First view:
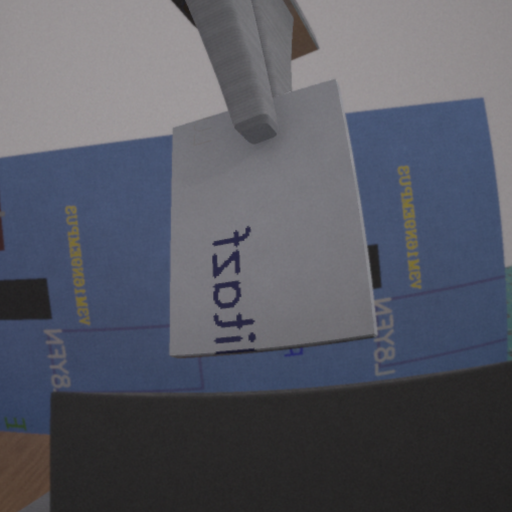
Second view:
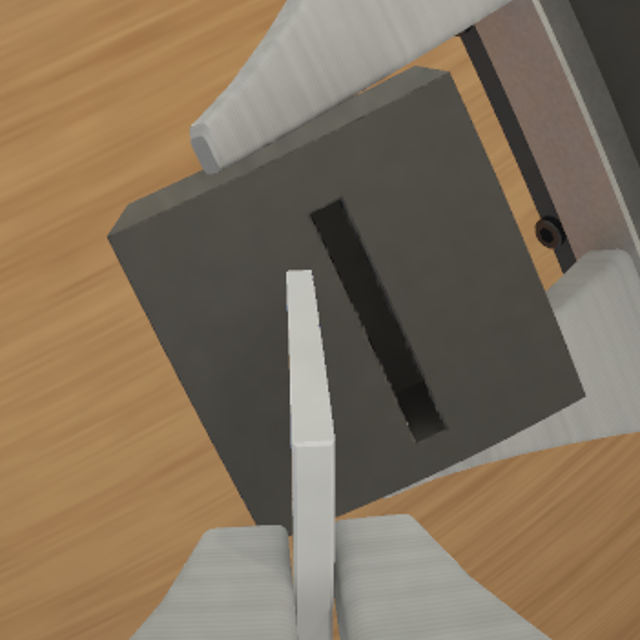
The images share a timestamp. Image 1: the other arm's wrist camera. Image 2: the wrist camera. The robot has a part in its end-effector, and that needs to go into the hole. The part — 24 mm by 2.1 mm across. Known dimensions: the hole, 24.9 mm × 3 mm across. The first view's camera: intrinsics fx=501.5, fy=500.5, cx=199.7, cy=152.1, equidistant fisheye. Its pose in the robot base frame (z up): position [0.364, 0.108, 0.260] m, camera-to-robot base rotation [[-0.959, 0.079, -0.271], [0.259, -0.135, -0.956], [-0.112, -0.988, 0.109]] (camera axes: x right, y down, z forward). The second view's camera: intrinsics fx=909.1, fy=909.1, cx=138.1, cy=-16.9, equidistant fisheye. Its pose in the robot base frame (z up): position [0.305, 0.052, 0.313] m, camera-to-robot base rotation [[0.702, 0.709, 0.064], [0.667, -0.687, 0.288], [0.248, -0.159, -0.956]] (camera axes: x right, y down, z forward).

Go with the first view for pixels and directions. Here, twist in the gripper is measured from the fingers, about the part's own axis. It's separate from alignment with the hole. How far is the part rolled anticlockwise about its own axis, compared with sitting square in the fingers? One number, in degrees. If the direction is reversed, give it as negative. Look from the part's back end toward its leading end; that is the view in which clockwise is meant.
0
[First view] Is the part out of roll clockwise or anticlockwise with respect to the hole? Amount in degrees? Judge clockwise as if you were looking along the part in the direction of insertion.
22 degrees clockwise
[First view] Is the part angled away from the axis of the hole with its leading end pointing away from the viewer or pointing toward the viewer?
toward
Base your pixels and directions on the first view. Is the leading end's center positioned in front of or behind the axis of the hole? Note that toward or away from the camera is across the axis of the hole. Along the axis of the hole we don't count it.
behind
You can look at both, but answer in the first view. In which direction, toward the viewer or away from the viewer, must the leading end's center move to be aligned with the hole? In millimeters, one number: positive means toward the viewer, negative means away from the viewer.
8.7
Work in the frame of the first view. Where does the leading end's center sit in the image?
(268,350)
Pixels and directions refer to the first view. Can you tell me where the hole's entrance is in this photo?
(288,390)
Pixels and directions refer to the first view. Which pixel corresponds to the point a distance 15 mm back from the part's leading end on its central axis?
(261,225)
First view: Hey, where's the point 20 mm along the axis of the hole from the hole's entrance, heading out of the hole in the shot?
(275,190)
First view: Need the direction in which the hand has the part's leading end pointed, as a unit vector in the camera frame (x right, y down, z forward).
[0.01, 0.87, -0.49]
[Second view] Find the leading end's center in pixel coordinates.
(302,401)
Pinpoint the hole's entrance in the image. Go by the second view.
(381,327)
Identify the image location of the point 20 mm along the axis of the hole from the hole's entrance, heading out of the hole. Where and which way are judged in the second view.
(424,416)
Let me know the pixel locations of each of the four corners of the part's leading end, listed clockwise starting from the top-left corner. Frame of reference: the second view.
(286,270), (311,269), (315,517), (292,518)
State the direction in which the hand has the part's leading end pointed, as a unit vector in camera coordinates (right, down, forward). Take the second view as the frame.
[0.15, 0.04, 0.99]
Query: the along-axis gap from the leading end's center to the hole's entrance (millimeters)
4.5
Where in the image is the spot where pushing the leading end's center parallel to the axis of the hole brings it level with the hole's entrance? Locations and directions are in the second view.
(299,382)
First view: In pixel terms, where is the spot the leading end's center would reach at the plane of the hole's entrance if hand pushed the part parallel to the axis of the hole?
(269,390)
